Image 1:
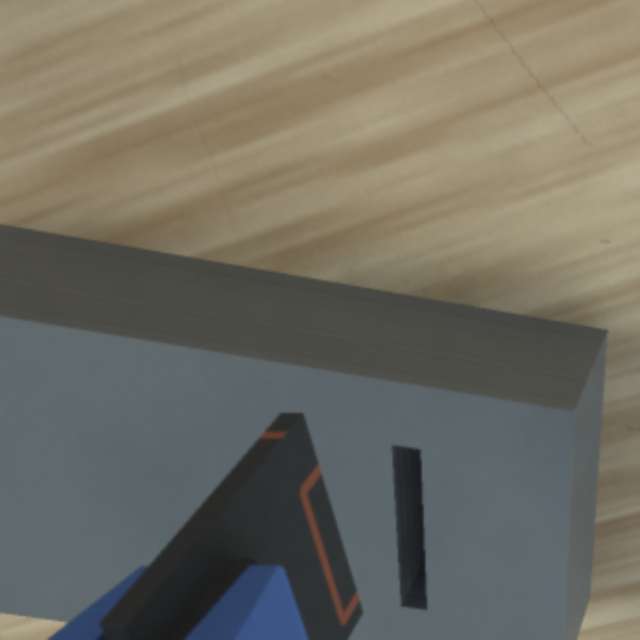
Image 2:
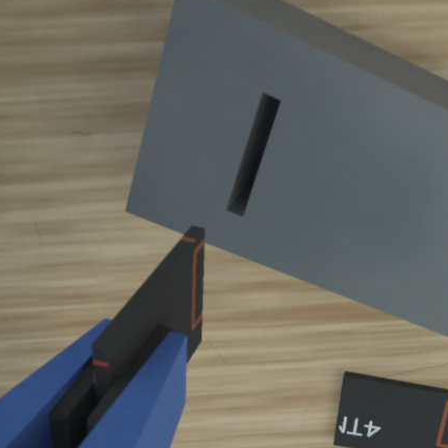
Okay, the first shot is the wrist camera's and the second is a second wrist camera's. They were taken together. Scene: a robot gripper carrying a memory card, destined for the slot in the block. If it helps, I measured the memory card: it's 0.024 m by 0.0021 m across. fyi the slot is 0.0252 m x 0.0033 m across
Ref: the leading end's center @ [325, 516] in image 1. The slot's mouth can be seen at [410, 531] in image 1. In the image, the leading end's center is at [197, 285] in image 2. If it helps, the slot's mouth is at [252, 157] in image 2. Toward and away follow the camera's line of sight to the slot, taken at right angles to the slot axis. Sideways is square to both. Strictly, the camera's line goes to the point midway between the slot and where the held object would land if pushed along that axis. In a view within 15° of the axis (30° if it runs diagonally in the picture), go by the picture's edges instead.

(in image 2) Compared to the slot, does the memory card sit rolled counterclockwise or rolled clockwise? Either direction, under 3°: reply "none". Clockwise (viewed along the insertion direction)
Counterclockwise
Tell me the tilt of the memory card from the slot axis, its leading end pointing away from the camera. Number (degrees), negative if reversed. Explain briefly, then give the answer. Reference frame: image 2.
If it were straight, the memory card would be seen about 37° from end-on
It's seen about 40° from end-on
Its back end leans 40 - 37 = 3° away from the camera, so its leading end points toward the camera
Answer: -3
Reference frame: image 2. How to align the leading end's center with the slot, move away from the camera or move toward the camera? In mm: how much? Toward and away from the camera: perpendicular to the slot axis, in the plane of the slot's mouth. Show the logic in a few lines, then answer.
Image 2: leading end at [197, 285], slot at [252, 157]
Image 1: leading end at [325, 516], slot at [410, 531]
Let g be the gap along the axis, d the offset away from image 2's camera, and s the offset to the right in image 2
s ≈ 6.5 mm
In image 2 it looks 22.9 mm out along the axis: 0.46 g + 0.89 d - 0.04 s = 22.9
In image 1 it looks 2.1 mm out along the axis: 0.68 g - 0.73 d + 0.06 s = 2.1
Solving: g = 19.6 mm, d = 15.9 mm
Answer: 15.9 mm toward
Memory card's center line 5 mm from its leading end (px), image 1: [305, 545]
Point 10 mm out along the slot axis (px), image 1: [381, 584]
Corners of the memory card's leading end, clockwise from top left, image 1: [281, 411], [304, 411], [364, 611], [344, 611]
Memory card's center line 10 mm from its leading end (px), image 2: [173, 319]
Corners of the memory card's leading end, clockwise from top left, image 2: [192, 224], [205, 227], [202, 340], [190, 338]
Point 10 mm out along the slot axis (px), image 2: [234, 177]
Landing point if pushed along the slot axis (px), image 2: [235, 235]
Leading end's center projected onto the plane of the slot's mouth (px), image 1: [392, 412]
